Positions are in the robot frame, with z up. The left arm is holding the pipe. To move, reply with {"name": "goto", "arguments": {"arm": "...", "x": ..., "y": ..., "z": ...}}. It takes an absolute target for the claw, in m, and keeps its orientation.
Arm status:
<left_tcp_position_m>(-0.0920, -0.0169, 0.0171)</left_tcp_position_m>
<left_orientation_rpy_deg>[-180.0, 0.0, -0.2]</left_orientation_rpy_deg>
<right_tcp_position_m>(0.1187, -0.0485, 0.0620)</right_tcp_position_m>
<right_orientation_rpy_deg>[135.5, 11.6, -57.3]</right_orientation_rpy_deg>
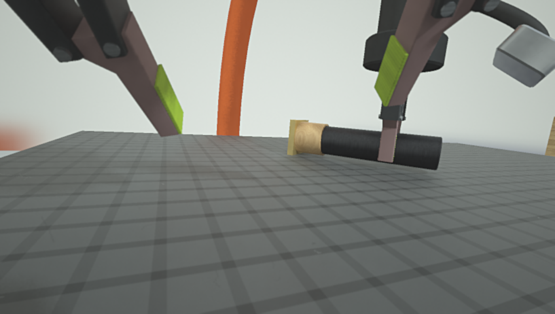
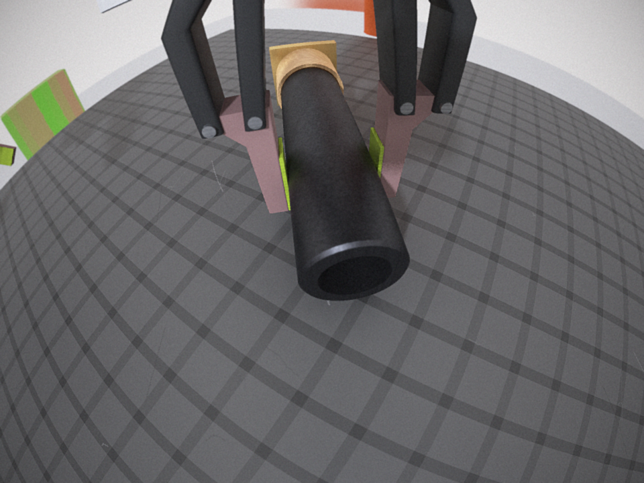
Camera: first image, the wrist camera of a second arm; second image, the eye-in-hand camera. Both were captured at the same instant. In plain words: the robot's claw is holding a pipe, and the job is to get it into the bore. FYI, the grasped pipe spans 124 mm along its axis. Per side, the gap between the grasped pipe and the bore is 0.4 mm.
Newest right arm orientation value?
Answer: [135.5, 11.6, -57.3]

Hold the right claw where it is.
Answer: {"name": "goto", "arguments": {"arm": "right", "x": 0.1187, "y": -0.0485, "z": 0.0620}}
